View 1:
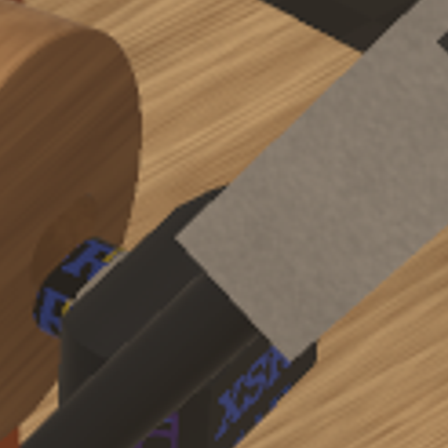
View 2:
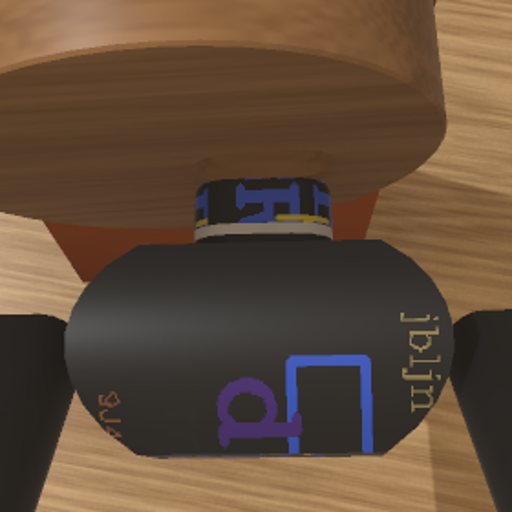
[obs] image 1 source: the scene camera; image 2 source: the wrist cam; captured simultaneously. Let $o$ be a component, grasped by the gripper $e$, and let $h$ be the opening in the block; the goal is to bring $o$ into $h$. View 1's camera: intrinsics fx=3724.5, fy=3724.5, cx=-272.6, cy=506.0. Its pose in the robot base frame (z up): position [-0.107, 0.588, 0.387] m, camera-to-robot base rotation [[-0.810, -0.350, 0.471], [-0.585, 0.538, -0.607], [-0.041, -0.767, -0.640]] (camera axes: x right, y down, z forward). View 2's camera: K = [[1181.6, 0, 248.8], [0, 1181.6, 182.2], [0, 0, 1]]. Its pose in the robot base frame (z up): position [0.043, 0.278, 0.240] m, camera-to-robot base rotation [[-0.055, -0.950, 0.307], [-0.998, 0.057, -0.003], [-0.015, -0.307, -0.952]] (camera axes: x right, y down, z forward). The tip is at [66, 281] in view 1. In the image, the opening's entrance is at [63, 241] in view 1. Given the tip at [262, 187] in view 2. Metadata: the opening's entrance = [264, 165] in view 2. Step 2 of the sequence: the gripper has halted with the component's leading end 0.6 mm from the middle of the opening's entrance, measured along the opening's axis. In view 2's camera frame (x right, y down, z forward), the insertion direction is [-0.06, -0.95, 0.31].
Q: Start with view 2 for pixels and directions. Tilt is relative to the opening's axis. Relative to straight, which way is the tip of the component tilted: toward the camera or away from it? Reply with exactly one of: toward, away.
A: toward

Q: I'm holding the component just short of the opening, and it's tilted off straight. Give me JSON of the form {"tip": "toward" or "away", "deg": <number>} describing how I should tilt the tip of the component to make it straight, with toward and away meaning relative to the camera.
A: {"tip": "away", "deg": 3.4}

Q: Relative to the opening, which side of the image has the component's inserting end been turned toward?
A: Right

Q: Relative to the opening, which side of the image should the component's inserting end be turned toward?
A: Left

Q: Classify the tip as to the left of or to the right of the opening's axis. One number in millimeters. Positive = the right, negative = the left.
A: 0

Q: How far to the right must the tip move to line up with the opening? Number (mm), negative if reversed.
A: 0

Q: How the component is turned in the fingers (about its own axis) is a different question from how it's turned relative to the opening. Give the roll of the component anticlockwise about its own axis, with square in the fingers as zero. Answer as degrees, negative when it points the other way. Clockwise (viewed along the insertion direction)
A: +3.8

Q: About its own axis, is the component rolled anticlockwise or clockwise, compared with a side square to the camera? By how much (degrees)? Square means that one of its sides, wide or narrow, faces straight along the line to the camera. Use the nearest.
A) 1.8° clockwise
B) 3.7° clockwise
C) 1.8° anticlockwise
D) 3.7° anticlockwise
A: D

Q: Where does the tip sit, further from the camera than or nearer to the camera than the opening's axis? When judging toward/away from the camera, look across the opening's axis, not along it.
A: further

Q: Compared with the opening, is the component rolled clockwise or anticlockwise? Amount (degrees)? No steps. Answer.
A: 3.8° anticlockwise
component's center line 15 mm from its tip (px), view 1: [170, 331]
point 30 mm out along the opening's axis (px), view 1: [283, 323]
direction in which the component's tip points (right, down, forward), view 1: [-0.78, -0.42, 0.46]
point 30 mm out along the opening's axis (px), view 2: [282, 461]
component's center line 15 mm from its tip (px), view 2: [264, 326]
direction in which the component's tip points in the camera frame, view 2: [-0.01, -0.97, 0.25]
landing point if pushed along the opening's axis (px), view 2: [262, 182]
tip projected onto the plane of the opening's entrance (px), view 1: [62, 280]

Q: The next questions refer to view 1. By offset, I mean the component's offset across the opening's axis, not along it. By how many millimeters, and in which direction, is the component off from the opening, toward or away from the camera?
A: 3 mm away from the camera

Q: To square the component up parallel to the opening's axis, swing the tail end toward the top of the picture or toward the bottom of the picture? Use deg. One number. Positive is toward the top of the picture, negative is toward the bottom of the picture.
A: +4.4

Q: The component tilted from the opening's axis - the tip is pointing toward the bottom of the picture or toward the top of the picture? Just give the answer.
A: up
